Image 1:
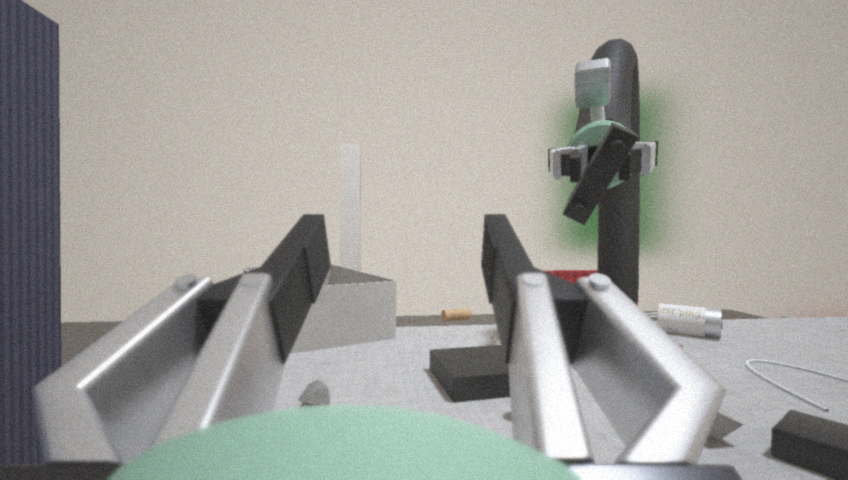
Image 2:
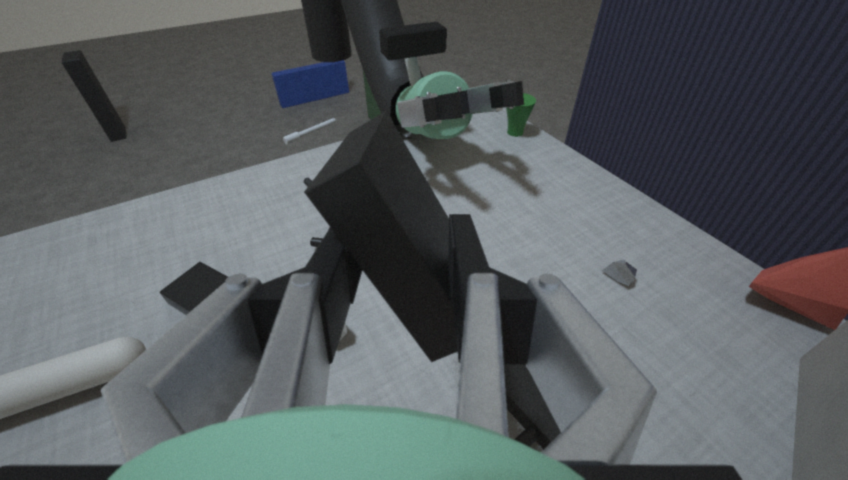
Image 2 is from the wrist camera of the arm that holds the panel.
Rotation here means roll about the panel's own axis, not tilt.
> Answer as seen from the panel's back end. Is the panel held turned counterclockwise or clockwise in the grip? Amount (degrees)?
Counterclockwise, 29 deg
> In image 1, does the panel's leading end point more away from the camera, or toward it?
Toward
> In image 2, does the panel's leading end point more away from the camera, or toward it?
Away
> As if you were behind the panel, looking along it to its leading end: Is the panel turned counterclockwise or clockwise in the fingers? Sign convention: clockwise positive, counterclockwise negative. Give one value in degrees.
-29
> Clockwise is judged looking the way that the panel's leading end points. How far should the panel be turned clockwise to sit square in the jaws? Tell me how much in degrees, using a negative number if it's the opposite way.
+29
